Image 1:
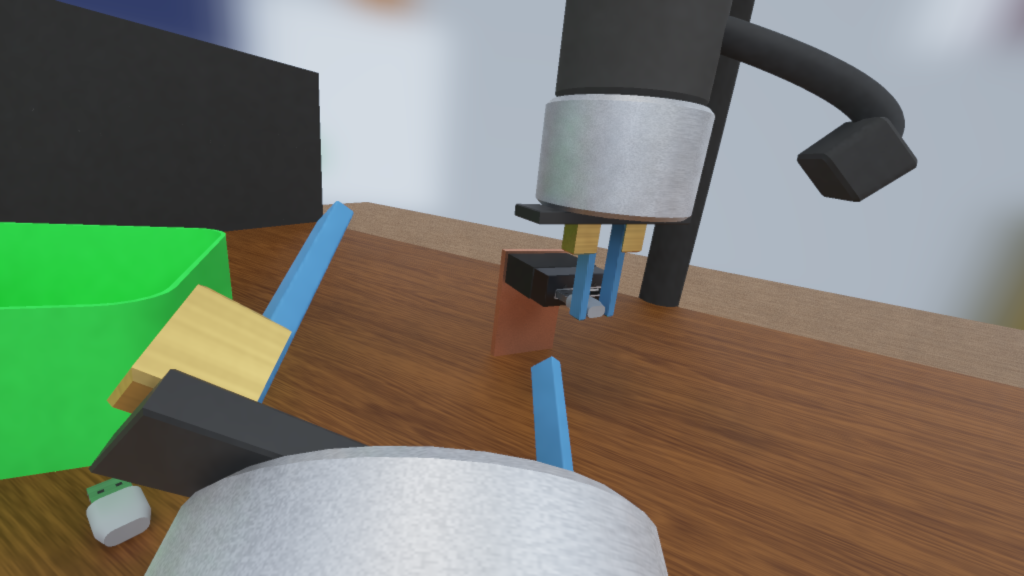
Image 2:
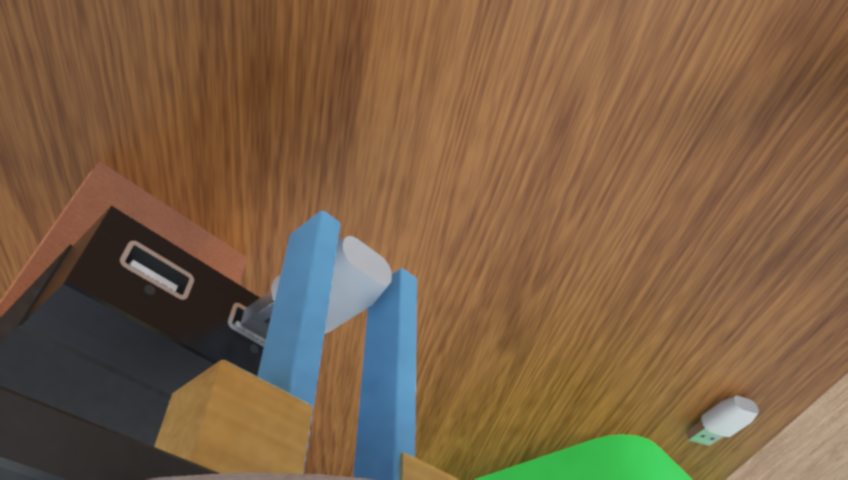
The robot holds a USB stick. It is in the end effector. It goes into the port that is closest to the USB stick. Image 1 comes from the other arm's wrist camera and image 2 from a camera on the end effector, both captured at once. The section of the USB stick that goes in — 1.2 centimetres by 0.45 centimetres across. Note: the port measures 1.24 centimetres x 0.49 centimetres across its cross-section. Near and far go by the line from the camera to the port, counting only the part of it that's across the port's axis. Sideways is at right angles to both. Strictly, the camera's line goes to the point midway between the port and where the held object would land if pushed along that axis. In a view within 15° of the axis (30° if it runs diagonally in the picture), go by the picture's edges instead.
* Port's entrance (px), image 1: (564, 293)
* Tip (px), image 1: (564, 293)
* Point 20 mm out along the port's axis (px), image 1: (583, 304)
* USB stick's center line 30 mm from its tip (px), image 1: (595, 310)
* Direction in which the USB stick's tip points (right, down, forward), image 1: [-0.46, -0.33, 0.83]
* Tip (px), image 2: (265, 330)
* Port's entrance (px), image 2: (258, 329)
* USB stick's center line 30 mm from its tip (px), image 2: (363, 263)
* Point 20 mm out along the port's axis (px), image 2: (320, 286)
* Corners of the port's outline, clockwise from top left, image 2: (237, 306), (284, 334), (279, 352), (231, 324)
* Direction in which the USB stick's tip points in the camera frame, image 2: [-0.73, 0.49, 0.47]
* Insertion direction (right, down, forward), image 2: [-0.73, 0.49, 0.47]
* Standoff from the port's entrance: 1 mm
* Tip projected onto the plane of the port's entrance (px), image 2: (261, 333)
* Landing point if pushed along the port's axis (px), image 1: (563, 293)

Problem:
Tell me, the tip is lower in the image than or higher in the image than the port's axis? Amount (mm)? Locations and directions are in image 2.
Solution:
Lower, 1 mm

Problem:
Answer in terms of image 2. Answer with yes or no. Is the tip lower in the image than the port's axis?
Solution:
Yes

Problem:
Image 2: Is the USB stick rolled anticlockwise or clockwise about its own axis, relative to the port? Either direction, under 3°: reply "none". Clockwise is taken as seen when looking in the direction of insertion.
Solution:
none

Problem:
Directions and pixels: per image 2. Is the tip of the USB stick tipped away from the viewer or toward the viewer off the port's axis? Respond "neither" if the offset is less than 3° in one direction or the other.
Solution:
neither

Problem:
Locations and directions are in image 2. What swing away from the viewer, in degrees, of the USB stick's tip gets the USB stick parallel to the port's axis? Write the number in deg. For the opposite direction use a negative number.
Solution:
0
